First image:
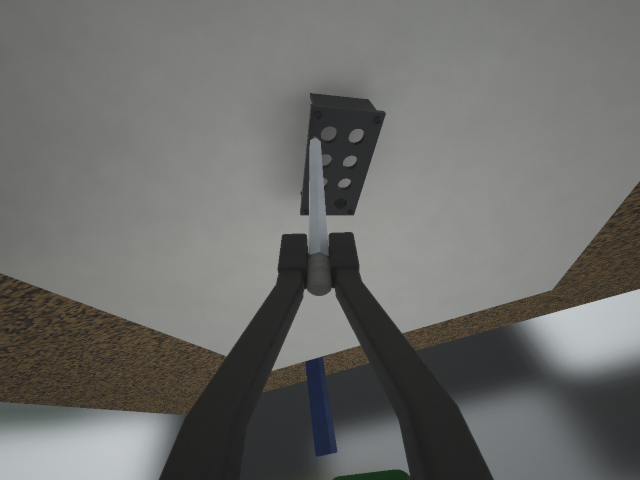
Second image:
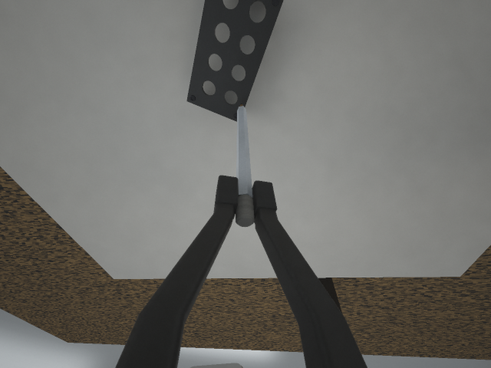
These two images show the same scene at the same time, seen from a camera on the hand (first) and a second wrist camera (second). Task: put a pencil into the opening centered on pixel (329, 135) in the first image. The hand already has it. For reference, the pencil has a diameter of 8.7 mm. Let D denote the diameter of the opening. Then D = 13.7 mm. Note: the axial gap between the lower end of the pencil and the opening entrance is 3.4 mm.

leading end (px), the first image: (314, 135)
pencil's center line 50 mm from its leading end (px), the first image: (315, 165)
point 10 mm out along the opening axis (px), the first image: (331, 141)
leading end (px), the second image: (241, 104)
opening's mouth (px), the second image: (230, 98)
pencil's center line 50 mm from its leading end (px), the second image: (242, 126)
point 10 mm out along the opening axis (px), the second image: (229, 100)
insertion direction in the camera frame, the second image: [0.06, -0.58, 0.81]
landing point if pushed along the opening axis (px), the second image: (241, 103)
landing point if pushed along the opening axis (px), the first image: (314, 133)

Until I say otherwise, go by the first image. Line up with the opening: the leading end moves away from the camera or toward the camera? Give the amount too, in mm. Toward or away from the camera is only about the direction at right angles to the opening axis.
away, 5.8 mm

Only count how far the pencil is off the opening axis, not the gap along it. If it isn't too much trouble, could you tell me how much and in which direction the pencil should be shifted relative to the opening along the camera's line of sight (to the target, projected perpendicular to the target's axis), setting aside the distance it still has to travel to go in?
5.8 mm away from the camera

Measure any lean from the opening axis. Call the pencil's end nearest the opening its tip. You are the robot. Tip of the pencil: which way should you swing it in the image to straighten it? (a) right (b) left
b

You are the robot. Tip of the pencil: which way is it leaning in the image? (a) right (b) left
a

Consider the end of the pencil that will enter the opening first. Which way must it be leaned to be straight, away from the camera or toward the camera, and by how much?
Toward the camera, 8°

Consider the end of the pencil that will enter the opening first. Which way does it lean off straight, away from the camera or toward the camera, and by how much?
Away from the camera, 8°

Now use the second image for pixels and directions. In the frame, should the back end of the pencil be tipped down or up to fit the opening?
up

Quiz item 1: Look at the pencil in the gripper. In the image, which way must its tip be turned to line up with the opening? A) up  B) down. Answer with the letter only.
B

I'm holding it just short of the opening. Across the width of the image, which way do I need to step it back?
To the left.

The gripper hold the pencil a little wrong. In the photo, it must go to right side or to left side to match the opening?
Left side

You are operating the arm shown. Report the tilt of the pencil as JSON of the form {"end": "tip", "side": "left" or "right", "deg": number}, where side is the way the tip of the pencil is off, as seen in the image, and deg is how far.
{"end": "tip", "side": "left", "deg": 6}

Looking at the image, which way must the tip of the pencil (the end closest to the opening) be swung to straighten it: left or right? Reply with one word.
right
